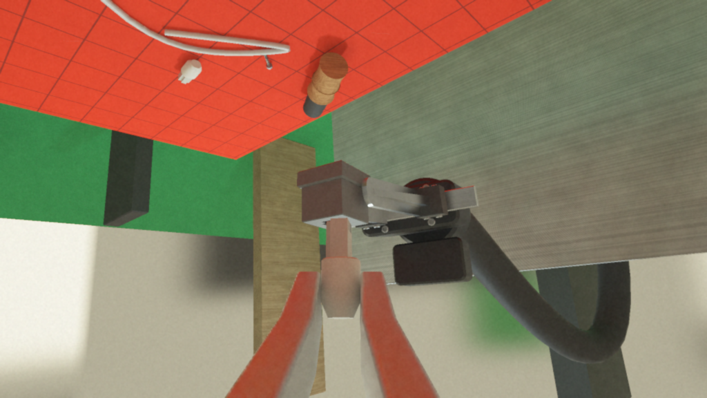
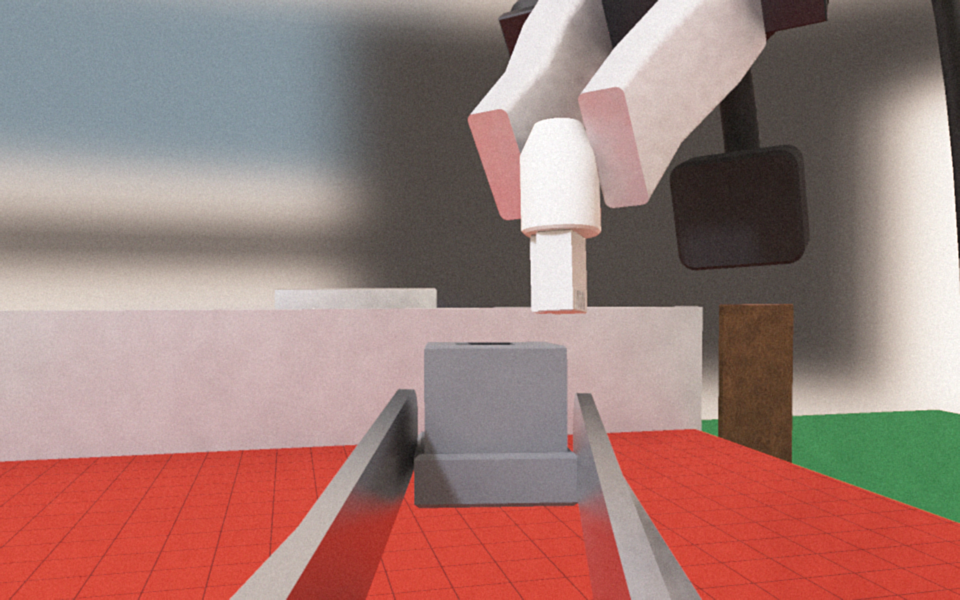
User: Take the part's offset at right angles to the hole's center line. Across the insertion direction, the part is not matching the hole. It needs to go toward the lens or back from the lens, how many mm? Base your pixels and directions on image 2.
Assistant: Toward the lens, 20.4 mm.
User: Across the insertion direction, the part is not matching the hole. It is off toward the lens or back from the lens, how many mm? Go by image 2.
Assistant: Back from the lens, 20.4 mm.
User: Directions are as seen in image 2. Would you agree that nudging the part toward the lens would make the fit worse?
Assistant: No
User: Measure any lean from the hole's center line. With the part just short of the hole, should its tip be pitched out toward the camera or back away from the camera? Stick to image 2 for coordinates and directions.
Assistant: Back away from the camera
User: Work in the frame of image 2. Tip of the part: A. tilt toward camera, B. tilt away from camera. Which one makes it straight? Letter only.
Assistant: B
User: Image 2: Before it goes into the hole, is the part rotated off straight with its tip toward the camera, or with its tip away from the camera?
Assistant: It's rotated with its tip toward the camera.
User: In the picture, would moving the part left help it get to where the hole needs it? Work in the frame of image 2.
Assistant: Yes
